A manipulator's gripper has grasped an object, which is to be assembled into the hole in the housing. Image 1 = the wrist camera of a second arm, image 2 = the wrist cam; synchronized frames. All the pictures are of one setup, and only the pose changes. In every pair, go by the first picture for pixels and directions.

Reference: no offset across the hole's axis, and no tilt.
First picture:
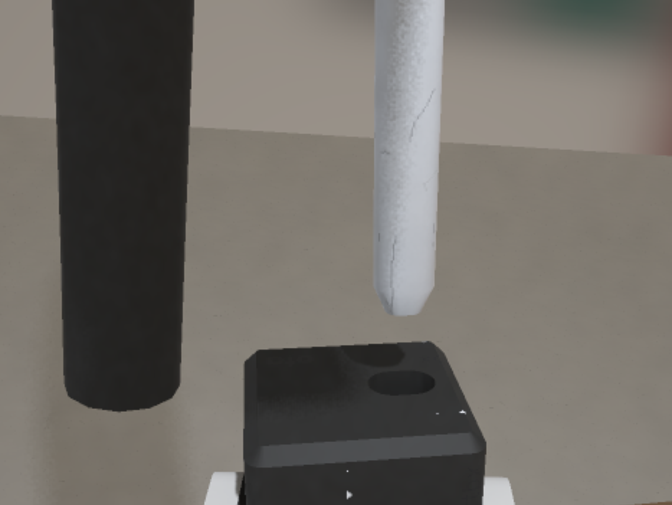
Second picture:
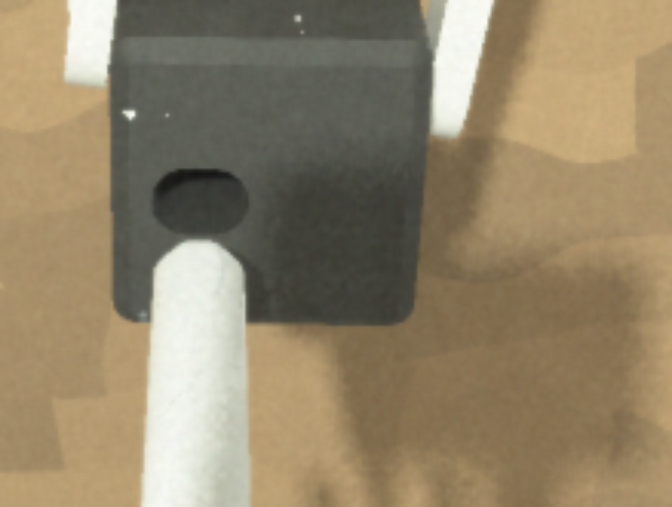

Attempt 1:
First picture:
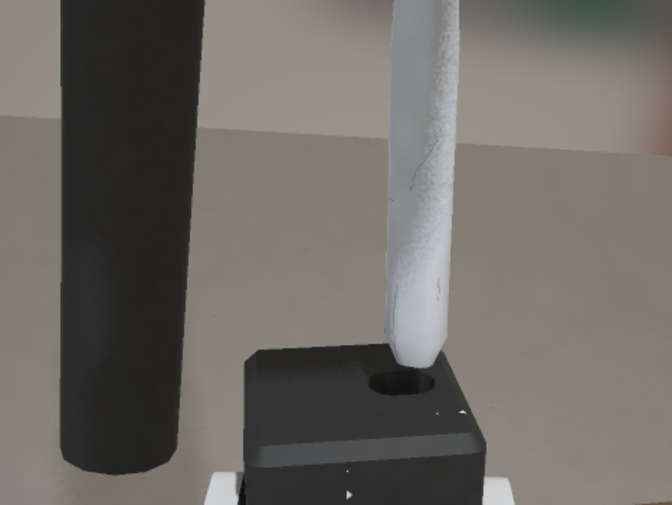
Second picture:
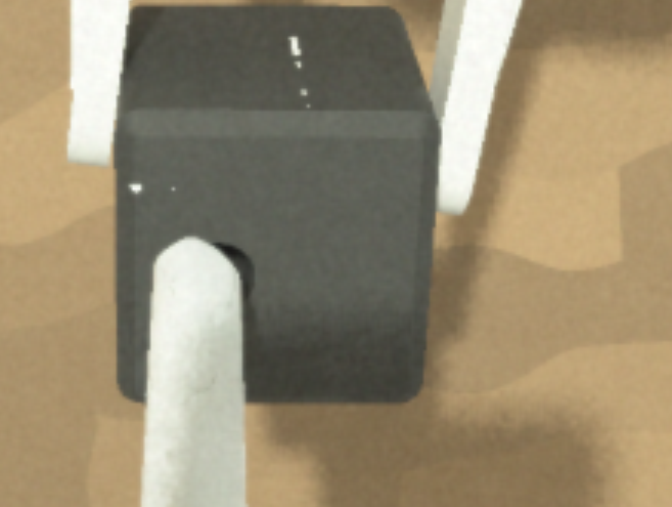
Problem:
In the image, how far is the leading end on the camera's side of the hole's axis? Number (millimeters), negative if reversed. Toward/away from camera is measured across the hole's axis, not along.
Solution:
5

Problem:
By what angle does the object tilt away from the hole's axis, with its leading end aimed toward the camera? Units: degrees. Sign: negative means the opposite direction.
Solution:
4.4
